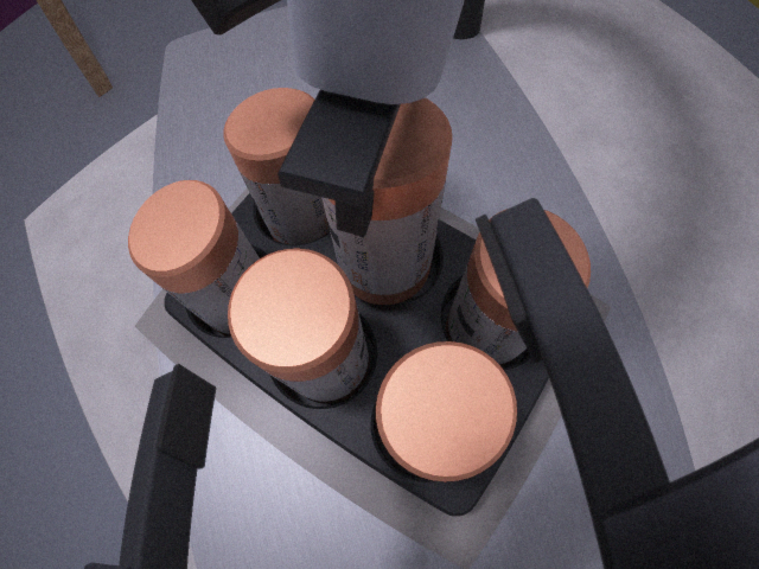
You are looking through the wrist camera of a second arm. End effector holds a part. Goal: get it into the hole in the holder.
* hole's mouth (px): x=391, y=255
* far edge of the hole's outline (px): x=389, y=213
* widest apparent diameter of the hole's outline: 99 px
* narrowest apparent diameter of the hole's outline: 89 px
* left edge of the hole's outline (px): x=341, y=257
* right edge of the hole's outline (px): x=440, y=254
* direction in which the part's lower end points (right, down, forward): [0.02, 0.40, 0.91]
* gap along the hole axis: 10 mm
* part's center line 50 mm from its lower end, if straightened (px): x=382, y=218
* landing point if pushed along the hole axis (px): x=385, y=271
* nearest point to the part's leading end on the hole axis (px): x=390, y=248

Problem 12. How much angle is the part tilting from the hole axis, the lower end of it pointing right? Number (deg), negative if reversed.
-0.3

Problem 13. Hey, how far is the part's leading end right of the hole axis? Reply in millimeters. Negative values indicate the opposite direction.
-4

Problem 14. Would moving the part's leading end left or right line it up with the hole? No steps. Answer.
right

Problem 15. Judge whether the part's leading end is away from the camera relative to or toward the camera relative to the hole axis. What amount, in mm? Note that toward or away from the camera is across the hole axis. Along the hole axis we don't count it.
toward, 10 mm

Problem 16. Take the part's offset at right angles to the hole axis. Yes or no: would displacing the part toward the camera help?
No
